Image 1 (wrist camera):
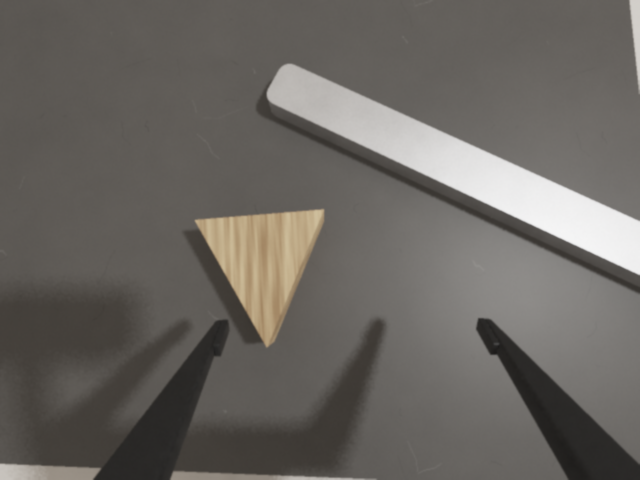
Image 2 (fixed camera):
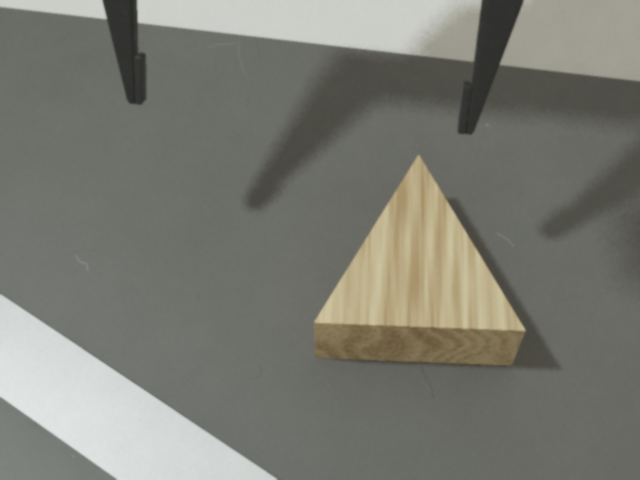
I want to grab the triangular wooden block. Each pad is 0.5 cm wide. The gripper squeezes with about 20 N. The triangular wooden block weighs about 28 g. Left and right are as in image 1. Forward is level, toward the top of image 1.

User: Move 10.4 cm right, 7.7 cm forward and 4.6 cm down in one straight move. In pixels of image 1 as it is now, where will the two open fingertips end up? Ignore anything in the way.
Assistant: [456, 167] and [633, 165]

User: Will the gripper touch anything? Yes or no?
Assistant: Yes
